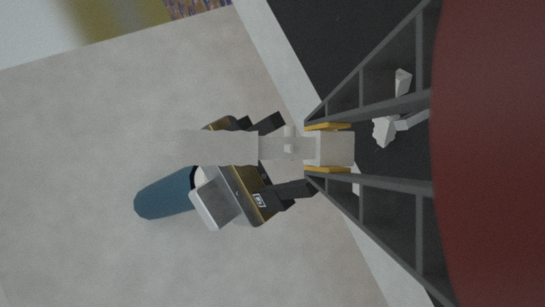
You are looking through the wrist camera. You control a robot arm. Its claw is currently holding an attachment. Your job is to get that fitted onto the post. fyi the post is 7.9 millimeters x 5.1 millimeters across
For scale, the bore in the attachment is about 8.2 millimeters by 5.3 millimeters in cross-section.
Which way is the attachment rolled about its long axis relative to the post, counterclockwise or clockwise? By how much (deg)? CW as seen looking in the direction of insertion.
clockwise, 2 deg
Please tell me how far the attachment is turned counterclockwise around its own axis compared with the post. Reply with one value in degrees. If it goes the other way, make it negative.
-2
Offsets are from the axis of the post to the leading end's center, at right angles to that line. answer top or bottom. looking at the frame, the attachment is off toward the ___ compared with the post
top
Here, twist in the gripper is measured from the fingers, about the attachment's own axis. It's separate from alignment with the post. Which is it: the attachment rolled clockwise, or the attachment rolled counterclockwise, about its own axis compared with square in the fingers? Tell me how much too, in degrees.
clockwise, 2 deg
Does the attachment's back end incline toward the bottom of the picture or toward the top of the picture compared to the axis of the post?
up
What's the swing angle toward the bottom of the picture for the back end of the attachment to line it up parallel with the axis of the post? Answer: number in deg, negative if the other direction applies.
24
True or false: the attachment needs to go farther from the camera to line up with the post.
False
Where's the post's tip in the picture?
(400, 125)
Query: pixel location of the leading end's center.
(343, 148)
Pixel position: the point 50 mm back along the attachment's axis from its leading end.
(236, 147)
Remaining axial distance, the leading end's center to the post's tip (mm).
31 mm
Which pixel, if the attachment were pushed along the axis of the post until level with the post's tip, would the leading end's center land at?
(393, 123)
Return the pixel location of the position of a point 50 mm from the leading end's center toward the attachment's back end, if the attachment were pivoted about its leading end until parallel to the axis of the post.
(248, 197)
